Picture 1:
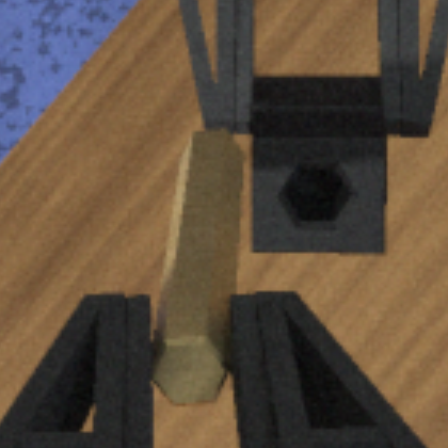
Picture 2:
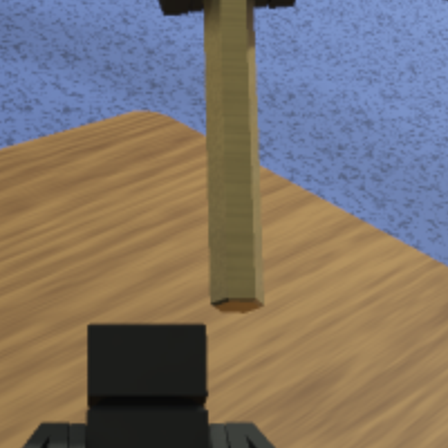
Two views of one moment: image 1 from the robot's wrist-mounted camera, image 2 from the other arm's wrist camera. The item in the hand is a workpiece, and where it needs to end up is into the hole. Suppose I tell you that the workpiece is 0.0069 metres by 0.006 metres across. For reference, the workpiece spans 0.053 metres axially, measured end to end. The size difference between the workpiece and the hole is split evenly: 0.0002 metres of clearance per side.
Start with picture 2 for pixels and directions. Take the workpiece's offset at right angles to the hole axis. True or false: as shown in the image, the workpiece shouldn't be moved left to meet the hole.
False
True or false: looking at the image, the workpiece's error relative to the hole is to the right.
True
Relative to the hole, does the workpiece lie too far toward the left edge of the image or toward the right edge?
It lies too far toward the right edge.
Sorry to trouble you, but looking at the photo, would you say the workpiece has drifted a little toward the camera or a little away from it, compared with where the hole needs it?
toward
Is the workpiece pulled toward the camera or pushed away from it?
pulled
